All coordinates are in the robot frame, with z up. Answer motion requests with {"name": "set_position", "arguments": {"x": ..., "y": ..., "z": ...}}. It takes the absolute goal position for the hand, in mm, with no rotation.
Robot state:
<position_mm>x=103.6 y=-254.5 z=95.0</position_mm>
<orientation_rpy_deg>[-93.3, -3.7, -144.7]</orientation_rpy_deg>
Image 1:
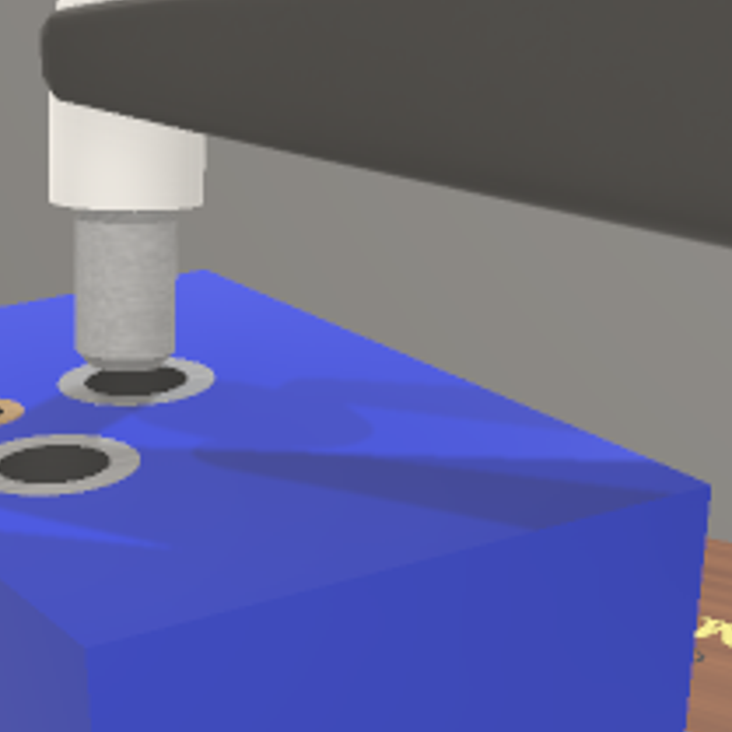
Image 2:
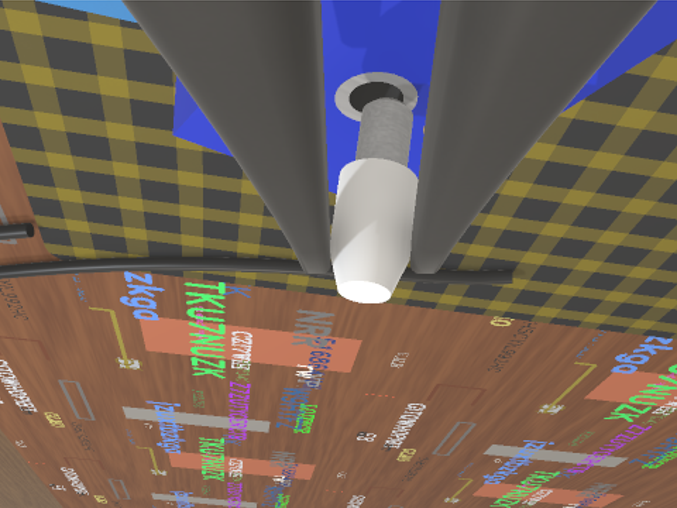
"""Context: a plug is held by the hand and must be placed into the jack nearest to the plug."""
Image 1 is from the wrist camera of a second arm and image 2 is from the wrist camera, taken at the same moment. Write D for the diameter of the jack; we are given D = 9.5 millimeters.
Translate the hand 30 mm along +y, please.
{"name": "set_position", "arguments": {"x": 103.6, "y": -224.5, "z": 95.0}}

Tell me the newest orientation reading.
[-93.3, -3.7, -144.7]
